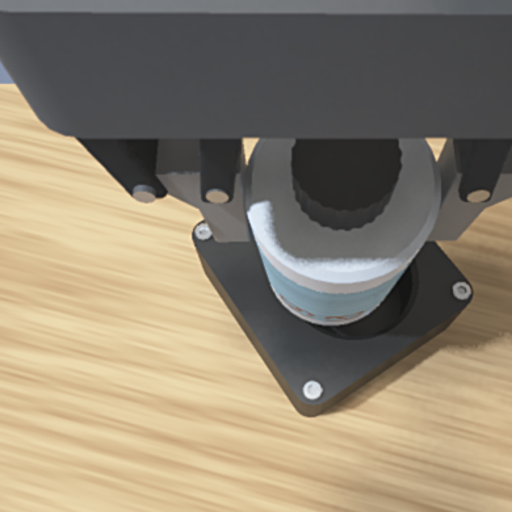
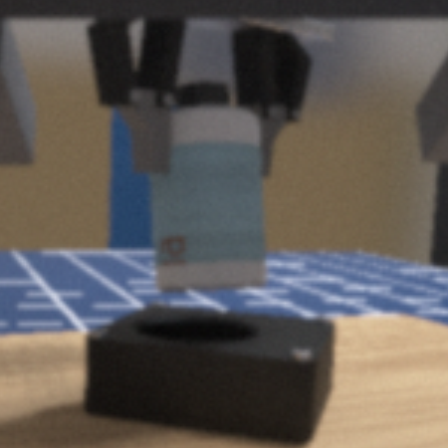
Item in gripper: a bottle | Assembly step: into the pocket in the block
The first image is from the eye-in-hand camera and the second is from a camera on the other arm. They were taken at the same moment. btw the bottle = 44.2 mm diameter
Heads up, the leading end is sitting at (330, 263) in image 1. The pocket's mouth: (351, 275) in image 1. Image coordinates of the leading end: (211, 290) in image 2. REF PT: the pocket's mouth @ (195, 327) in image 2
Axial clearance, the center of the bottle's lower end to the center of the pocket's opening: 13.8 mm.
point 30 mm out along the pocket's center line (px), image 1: (361, 237)
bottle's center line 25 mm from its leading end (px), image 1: (333, 241)
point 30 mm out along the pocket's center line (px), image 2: (198, 250)
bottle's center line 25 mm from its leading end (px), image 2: (208, 227)
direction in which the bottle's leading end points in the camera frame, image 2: [0.05, 1.00, -0.04]
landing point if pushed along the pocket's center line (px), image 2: (210, 324)
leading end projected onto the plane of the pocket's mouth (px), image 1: (328, 278)
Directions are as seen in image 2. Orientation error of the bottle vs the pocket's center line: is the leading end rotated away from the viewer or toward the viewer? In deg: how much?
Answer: 9° toward
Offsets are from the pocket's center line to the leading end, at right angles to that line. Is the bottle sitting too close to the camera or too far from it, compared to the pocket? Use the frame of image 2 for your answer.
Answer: Too far
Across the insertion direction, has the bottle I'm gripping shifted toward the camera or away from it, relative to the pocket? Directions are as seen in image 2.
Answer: It has shifted away from the camera.
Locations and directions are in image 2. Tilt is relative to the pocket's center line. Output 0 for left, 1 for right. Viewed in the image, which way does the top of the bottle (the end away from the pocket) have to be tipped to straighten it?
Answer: 1
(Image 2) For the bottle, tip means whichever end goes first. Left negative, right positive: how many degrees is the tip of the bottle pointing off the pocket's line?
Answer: 5°
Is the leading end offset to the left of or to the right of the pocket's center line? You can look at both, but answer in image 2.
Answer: right
